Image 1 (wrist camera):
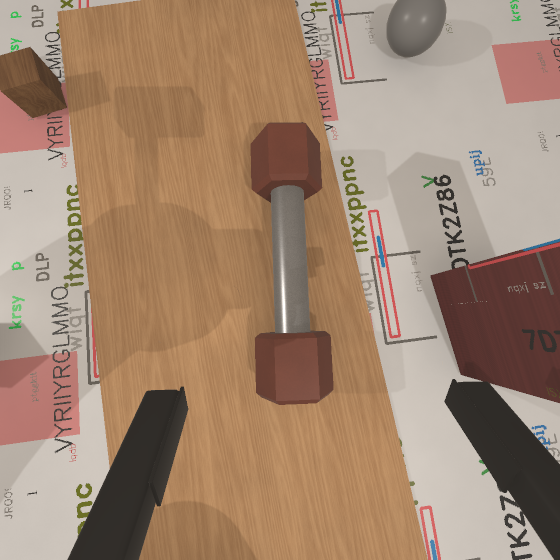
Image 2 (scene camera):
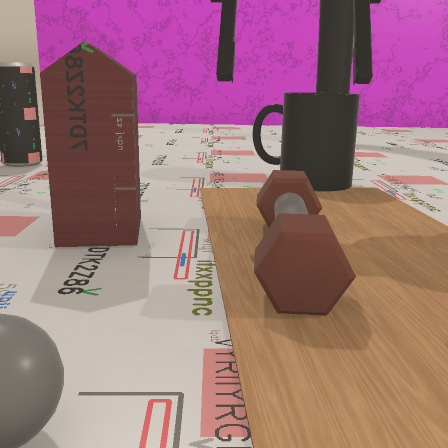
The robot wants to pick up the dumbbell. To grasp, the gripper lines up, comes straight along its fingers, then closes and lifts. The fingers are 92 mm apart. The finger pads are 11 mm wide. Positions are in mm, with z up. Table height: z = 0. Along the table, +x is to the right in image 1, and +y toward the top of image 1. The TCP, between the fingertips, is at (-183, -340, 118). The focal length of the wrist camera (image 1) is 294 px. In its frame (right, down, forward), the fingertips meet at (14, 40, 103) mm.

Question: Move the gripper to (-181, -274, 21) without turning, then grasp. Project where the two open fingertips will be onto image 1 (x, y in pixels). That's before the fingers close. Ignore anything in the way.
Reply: (232, 263) and (361, 262)

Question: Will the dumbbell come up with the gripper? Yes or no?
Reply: Yes

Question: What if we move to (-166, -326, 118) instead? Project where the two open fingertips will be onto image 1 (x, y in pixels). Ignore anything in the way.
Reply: (235, 354) and (489, 348)

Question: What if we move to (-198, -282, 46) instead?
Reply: (199, 267) and (348, 265)

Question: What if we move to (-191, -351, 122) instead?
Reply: (159, 433) and (434, 425)
